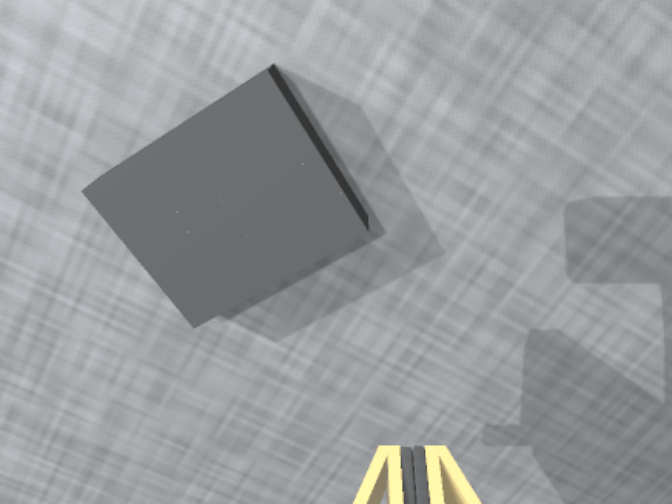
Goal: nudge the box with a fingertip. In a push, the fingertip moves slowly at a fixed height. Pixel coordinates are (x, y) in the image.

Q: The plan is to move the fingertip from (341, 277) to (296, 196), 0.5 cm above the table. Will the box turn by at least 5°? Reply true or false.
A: true
